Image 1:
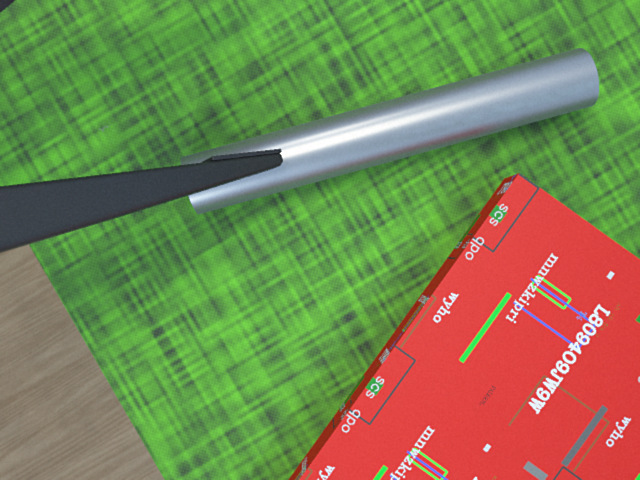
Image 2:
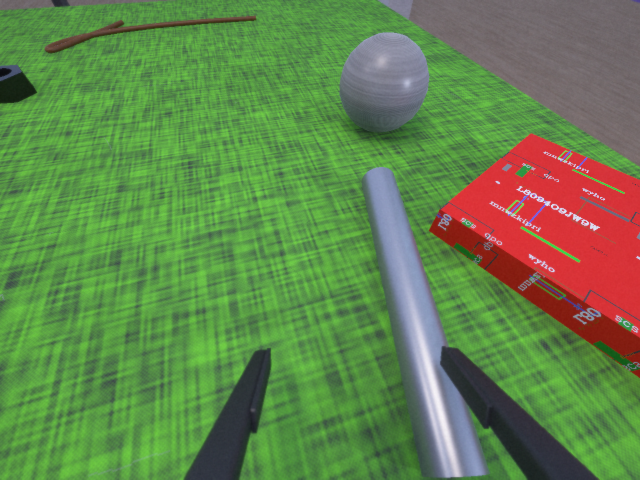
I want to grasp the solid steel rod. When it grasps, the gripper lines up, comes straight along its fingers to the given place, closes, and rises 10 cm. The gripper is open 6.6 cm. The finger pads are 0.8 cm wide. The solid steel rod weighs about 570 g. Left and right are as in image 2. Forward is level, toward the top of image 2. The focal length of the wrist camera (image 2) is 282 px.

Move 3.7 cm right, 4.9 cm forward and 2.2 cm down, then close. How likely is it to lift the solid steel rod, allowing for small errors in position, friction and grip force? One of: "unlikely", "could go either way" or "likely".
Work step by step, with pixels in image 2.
Open fingertips: [352, 275] and [468, 275]
Their height above the table: 1.0 cm
Way in: clear.
The fingers overlap it by 2.6 cm from their tips.
Width at the pads: 2.3 cm
Once gripped, the pads press on it head-on.
Weight: about 570 g
Center of mass: [403, 279]
The pads can hold that.
Answer: likely
